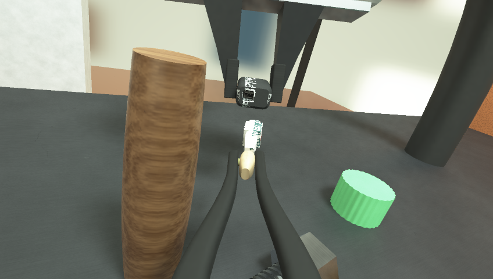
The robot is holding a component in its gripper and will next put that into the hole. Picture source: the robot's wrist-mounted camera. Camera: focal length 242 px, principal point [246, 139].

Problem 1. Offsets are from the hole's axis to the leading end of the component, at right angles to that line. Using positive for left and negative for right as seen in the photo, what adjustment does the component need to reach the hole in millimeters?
+2 mm

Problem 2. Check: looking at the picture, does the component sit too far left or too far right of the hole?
Too far right

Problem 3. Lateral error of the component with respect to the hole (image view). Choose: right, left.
Right

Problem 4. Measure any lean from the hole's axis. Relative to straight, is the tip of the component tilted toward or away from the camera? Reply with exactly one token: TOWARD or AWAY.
TOWARD

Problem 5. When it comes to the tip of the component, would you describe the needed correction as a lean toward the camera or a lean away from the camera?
Away

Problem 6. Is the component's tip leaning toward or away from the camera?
It's leaning toward the camera.

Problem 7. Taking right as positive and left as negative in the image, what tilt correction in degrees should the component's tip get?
-7°

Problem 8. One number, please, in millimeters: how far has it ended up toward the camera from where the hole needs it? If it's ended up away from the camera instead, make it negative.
-10 mm

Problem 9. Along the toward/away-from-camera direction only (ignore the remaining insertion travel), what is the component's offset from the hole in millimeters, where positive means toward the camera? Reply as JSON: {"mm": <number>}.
{"mm": -10}

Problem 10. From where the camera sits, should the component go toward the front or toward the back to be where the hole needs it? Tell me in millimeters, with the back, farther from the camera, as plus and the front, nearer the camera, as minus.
-10 mm
